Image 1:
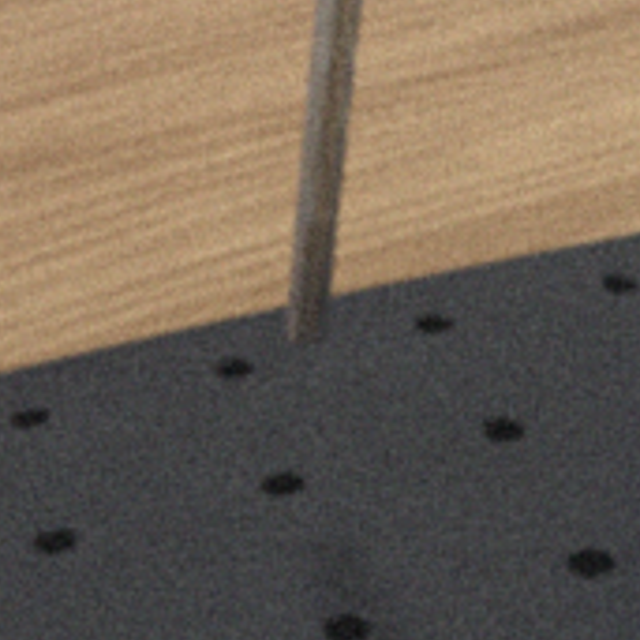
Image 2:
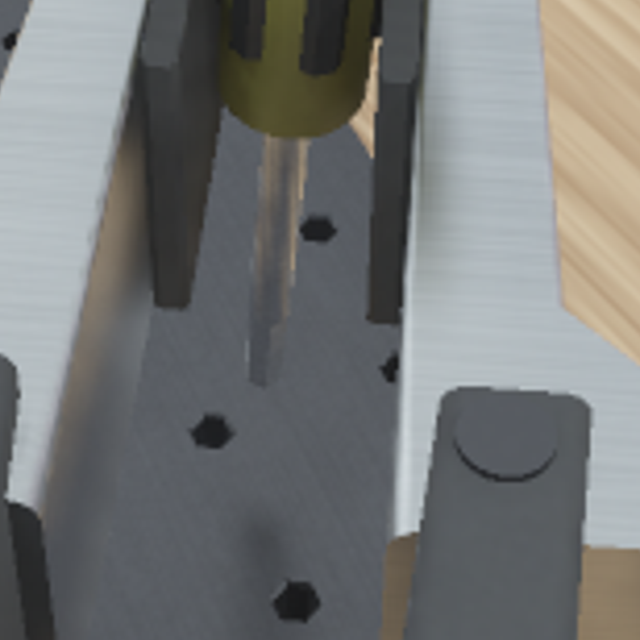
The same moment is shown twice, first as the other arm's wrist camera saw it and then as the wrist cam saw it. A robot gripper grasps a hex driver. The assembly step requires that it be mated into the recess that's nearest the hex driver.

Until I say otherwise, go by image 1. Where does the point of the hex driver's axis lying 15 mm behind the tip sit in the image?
(323, 156)

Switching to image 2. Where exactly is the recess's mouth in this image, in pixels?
(211, 430)

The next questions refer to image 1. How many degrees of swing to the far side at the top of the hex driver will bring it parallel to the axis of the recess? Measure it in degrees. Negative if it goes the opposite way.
-1.1

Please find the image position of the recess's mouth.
(283, 481)

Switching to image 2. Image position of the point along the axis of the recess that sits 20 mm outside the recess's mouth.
(206, 274)

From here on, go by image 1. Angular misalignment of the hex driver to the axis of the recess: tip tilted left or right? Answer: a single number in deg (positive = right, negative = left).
-10.1

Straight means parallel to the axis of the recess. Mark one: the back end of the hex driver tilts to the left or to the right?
right

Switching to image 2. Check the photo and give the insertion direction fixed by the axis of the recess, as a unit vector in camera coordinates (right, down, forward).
[0.00, 0.75, 0.66]

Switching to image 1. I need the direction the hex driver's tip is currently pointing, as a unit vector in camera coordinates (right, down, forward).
[-0.16, 0.80, 0.58]

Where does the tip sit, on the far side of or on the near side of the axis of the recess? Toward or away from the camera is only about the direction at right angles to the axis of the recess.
far side

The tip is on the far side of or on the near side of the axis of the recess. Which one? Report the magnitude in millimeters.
far side, 3.8 mm

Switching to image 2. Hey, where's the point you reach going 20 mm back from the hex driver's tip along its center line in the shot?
(276, 237)

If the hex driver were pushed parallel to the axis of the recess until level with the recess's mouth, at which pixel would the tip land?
(262, 452)

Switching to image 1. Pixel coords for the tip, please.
(306, 336)

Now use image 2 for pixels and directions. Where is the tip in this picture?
(262, 372)

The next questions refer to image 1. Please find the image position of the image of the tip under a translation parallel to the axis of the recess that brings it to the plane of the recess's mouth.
(319, 448)

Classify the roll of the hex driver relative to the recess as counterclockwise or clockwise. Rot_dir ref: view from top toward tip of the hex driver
clockwise

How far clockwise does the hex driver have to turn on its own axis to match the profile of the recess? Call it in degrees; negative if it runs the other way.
-15.0

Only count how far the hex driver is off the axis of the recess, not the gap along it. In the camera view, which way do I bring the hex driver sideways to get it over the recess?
To the left

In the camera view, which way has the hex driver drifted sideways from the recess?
To the right
